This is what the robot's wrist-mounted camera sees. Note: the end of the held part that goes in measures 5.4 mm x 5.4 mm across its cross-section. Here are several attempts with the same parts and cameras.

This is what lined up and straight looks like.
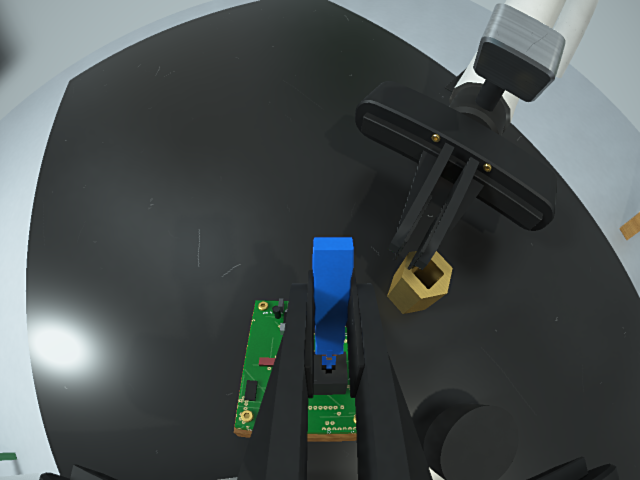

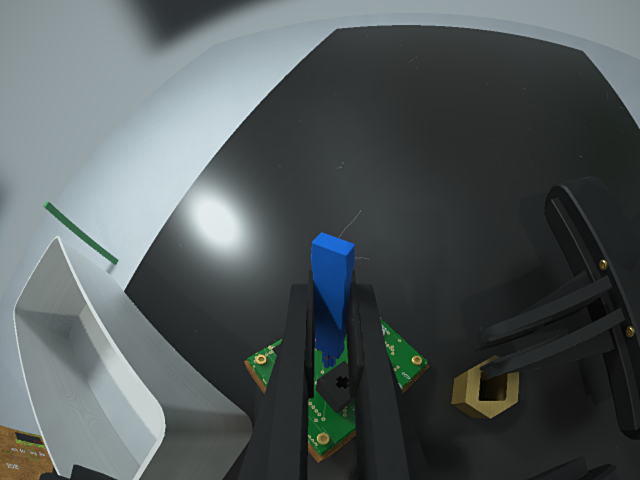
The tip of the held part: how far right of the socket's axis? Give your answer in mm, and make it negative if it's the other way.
-8

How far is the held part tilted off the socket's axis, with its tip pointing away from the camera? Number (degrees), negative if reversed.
0

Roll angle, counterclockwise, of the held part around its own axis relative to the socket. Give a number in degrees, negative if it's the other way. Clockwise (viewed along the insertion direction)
21

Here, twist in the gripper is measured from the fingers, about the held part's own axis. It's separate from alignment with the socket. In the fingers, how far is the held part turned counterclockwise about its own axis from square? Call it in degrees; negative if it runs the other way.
-30

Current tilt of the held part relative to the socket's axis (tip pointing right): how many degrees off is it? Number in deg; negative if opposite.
5
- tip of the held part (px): (328, 363)
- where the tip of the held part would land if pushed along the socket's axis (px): (326, 371)
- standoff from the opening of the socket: 9 mm

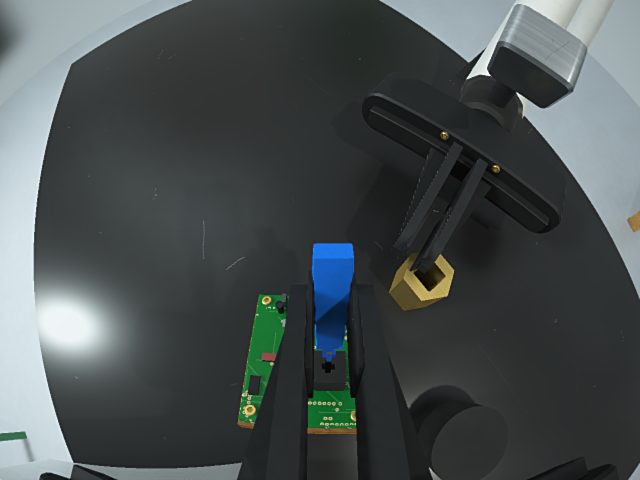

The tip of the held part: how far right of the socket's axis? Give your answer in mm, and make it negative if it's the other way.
0

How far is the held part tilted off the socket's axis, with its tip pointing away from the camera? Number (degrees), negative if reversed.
0

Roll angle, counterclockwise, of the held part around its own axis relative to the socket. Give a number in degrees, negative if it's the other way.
2

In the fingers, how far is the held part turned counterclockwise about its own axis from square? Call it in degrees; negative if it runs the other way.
0

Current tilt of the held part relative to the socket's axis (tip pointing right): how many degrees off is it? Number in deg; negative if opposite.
0
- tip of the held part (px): (328, 355)
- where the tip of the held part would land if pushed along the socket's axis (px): (328, 362)
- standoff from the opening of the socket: 9 mm

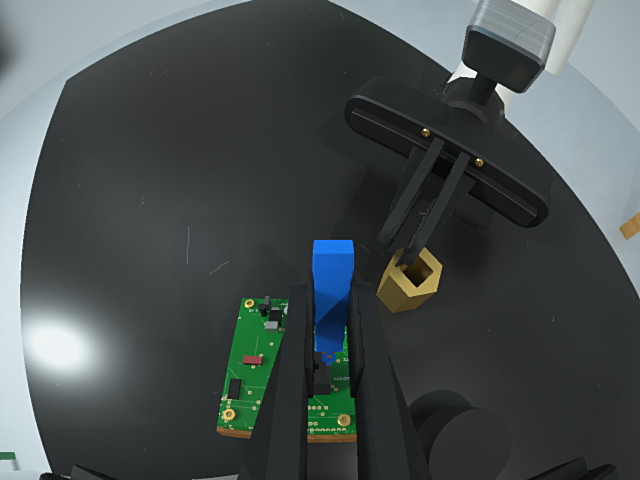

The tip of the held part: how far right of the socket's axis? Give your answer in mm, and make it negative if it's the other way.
7

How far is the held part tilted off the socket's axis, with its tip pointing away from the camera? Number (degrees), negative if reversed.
2

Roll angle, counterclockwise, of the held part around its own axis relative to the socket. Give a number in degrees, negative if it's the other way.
0

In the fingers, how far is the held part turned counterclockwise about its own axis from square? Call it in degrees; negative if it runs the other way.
0

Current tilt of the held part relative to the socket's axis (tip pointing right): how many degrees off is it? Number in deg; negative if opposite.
0
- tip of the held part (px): (328, 359)
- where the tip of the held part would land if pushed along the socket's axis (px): (328, 360)
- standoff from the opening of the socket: 1 mm

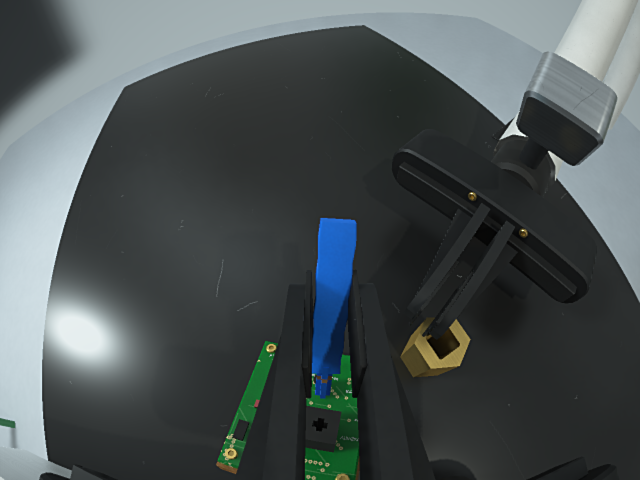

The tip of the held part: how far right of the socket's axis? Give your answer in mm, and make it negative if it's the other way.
0

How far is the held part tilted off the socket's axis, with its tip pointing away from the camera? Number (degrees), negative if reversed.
-18

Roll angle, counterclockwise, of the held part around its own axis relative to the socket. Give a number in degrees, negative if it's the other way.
11

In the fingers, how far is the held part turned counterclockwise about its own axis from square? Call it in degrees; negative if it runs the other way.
1

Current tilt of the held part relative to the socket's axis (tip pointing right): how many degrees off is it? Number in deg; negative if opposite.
-2
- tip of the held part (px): (322, 393)
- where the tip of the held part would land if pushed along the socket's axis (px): (321, 412)
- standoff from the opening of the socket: 19 mm

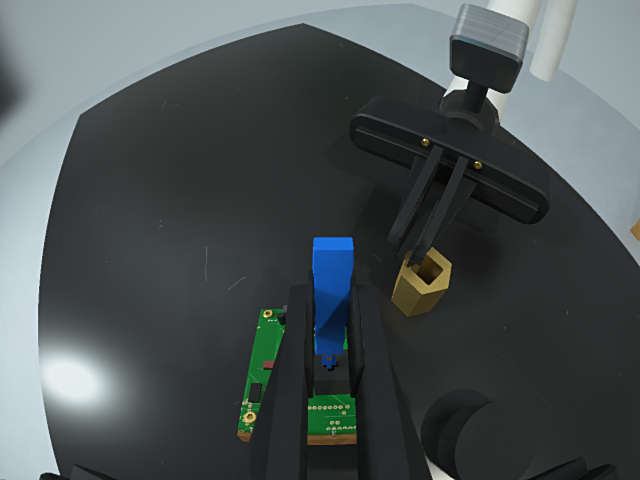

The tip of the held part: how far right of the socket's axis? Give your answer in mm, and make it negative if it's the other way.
-1

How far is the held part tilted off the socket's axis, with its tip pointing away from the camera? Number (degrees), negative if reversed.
7

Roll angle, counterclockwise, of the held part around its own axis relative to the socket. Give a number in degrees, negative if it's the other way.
0

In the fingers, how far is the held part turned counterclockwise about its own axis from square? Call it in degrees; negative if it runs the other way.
0

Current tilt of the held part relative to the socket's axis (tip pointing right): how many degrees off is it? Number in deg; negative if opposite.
-3
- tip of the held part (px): (328, 363)
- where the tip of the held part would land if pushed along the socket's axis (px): (329, 366)
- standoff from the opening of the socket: 3 mm

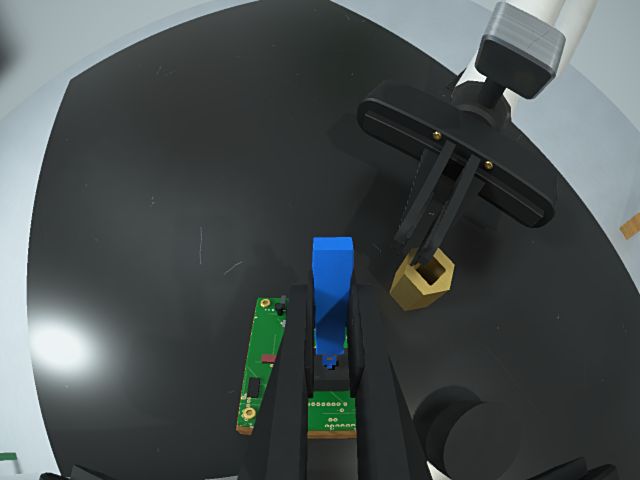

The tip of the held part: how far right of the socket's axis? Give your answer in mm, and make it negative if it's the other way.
-1

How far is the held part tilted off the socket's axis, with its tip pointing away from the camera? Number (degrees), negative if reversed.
0

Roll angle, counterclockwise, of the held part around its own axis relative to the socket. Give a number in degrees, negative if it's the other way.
0

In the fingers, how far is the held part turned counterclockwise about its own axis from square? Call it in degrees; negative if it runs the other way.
0

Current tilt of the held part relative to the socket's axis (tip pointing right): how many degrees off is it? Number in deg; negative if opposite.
0
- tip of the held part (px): (329, 363)
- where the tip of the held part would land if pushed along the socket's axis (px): (329, 366)
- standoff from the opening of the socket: 3 mm

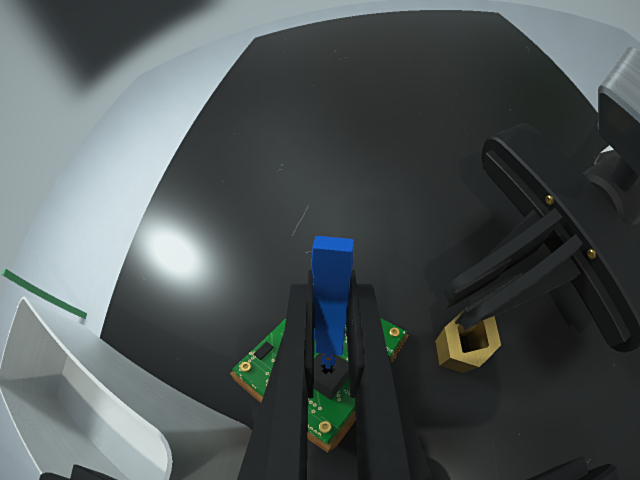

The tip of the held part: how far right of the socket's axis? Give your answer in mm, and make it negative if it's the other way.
0

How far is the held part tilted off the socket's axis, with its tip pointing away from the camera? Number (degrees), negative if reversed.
0

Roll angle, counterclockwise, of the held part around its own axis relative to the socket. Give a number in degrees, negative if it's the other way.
28

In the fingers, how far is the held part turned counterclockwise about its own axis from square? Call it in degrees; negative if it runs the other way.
-8

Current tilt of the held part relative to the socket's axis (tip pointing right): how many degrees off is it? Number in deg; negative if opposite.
0
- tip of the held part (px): (328, 363)
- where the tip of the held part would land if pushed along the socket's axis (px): (328, 371)
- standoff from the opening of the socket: 9 mm
